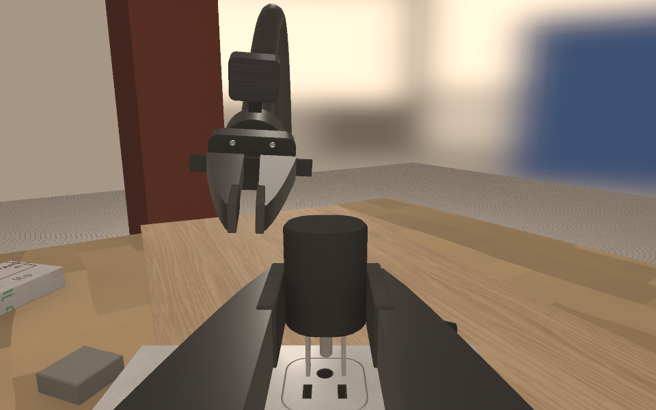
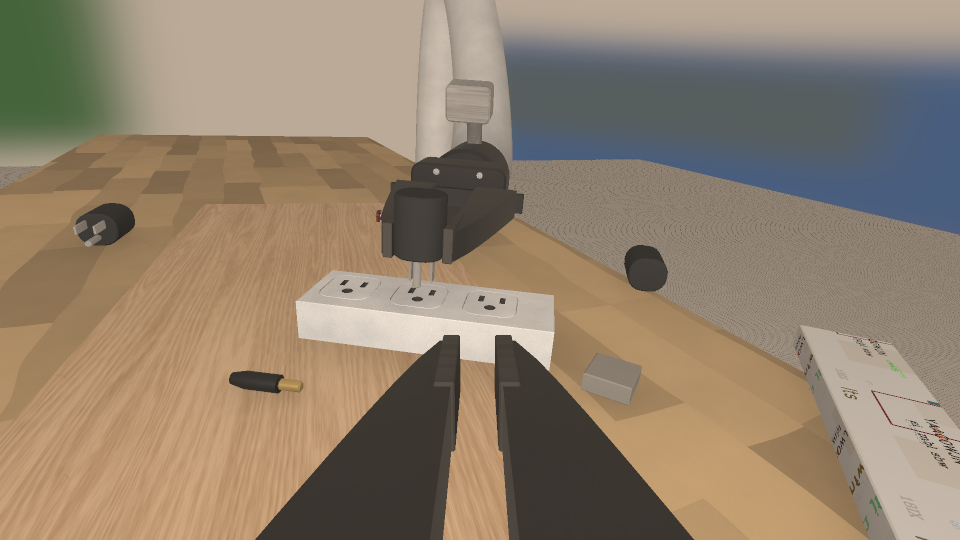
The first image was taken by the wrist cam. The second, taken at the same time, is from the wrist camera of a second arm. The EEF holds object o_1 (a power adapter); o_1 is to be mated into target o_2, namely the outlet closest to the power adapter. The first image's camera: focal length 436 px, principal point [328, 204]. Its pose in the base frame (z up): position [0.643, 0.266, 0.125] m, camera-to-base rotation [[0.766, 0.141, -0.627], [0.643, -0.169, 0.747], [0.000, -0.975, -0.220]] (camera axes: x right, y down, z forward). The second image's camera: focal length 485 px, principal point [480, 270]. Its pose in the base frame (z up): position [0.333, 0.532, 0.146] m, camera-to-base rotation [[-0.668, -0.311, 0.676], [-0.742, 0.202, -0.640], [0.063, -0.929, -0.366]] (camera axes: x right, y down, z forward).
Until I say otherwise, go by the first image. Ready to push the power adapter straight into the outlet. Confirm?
Yes. It's lined up and straight, so slide it straight in.
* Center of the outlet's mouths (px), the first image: [324, 382]
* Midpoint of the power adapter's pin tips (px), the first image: [326, 363]
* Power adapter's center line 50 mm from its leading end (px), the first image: [325, 234]
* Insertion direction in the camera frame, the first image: [0.00, 0.98, 0.22]
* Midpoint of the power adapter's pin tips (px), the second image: [419, 282]
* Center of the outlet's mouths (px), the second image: [419, 295]
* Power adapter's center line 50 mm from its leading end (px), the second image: [421, 199]
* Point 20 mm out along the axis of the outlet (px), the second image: [420, 263]
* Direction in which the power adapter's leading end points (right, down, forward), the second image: [-0.07, 0.93, 0.37]
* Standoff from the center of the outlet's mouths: 7.9 mm
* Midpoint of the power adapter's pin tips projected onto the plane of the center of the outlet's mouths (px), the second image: [419, 295]
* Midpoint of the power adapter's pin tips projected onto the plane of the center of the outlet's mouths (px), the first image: [326, 382]

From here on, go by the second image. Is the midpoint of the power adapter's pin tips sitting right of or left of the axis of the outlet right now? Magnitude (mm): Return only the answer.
Left, 0.5 mm
